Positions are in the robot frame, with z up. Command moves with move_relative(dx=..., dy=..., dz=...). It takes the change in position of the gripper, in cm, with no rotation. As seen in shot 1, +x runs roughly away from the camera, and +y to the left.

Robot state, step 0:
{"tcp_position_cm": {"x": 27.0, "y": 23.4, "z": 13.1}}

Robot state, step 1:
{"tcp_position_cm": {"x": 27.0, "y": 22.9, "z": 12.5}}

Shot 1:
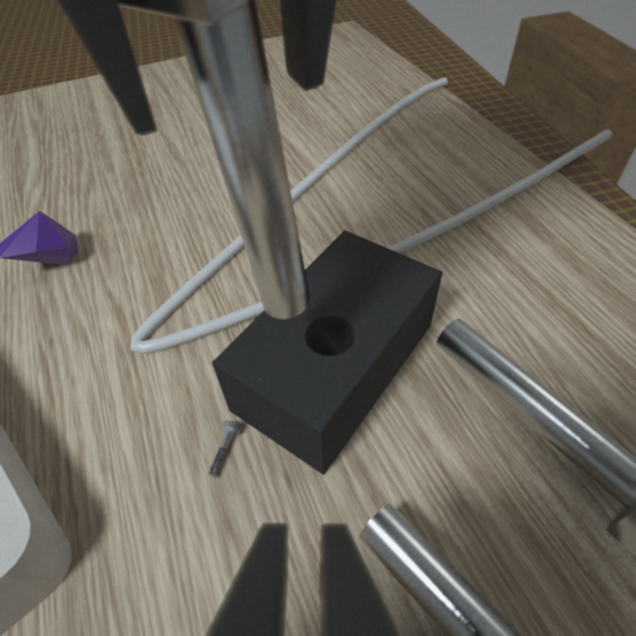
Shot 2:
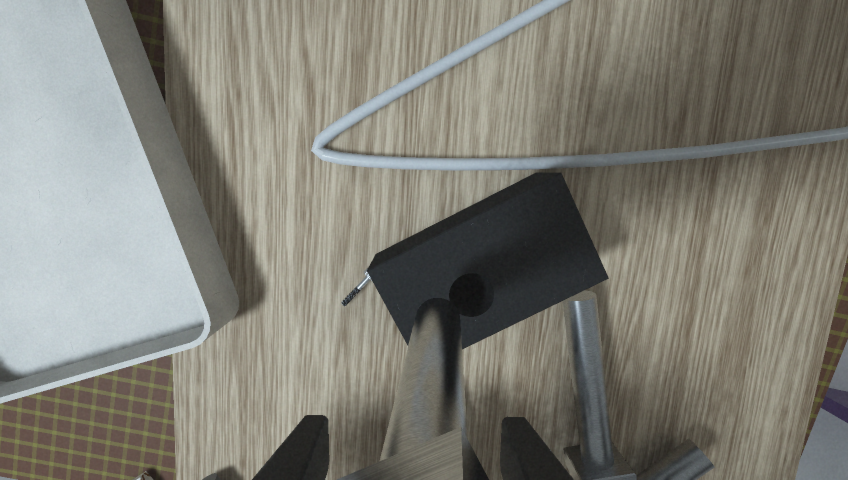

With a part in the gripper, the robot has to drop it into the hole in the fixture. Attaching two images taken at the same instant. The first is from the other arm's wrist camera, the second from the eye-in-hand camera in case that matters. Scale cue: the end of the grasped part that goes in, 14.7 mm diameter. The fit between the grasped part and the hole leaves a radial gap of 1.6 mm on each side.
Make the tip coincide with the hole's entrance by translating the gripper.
move_relative(dx=0.5, dy=-1.3, dz=-2.7)
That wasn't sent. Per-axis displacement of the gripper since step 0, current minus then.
{"x": 0.0, "y": -0.5, "z": -0.6}
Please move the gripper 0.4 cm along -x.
move_relative(dx=-0.4, dy=0.0, dz=0.0)
